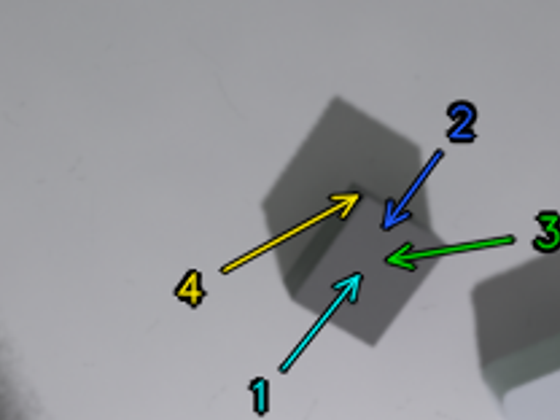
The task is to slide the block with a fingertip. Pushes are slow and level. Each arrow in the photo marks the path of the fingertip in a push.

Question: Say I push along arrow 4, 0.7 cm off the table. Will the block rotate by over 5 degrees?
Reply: Yes
